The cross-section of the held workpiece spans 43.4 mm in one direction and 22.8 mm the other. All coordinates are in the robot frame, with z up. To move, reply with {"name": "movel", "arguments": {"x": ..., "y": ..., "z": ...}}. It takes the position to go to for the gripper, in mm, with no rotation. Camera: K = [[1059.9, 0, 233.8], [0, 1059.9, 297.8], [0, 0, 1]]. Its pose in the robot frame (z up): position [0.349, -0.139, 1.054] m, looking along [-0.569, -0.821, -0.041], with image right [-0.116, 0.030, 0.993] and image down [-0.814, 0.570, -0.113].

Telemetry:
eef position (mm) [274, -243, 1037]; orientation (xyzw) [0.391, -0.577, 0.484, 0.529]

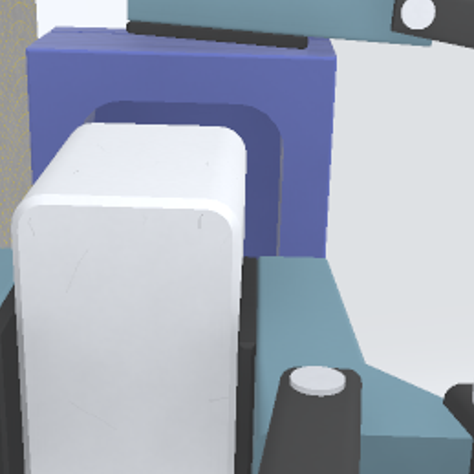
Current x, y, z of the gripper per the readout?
[274, -243, 1037]
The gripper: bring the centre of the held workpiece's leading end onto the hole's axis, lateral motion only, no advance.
{"name": "movel", "arguments": {"x": 271, "y": -242, "z": 1039}}
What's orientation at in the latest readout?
[0.391, -0.577, 0.484, 0.529]
